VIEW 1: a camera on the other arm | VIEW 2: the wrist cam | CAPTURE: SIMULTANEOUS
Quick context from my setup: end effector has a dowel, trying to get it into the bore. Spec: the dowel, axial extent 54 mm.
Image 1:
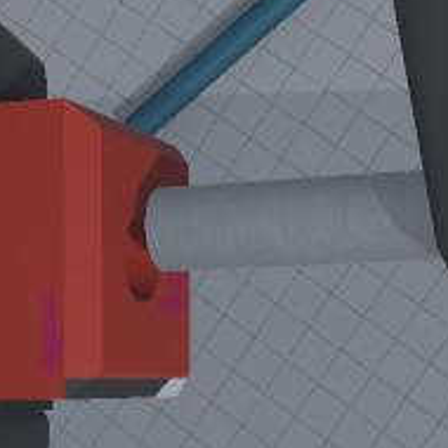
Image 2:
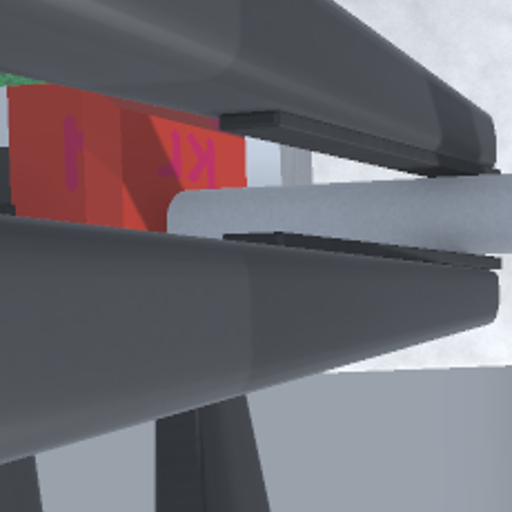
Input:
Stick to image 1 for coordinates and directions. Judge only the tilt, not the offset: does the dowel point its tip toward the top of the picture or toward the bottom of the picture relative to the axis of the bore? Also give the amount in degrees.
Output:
1° down
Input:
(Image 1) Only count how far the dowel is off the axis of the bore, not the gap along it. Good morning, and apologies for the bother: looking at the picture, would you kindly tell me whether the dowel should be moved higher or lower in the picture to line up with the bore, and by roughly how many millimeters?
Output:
Lower, by 2.5 mm
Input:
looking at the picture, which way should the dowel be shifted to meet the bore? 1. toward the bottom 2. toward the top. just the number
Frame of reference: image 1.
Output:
1
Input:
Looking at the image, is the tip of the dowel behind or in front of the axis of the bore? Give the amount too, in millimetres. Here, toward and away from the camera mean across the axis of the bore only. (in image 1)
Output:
0.6 mm behind
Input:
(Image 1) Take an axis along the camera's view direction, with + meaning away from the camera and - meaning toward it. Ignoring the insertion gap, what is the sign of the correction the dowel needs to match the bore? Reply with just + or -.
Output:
-
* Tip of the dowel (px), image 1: (162, 229)
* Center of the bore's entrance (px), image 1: (141, 259)
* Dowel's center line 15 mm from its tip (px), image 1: (323, 220)
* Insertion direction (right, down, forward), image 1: [-0.95, 0.00, 0.33]
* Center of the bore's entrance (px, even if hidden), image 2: (191, 233)
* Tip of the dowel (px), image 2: (190, 227)
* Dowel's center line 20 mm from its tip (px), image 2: (368, 219)
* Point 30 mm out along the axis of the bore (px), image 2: (458, 222)
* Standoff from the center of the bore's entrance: 1.9 mm
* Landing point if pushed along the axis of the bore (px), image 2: (174, 228)
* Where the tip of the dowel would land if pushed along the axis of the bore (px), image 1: (143, 230)
